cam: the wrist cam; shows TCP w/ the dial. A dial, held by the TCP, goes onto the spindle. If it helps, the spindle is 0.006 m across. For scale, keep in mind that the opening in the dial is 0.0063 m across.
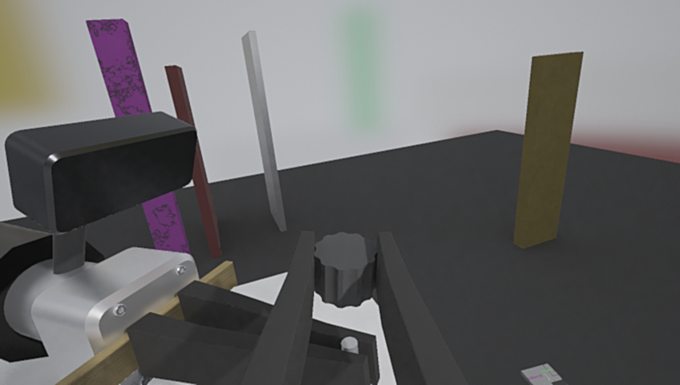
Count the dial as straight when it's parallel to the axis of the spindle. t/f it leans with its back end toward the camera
true
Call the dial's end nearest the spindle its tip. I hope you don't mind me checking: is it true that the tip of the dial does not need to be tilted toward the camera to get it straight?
No
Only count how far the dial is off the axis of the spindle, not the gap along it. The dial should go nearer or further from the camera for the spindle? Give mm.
Nearer, 2.4 mm.
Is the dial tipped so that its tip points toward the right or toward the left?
Its tip points toward the left.
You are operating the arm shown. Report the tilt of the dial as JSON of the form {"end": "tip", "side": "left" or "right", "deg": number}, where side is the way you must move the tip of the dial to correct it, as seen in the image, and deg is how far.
{"end": "tip", "side": "right", "deg": 5}
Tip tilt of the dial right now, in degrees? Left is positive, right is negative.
+5°
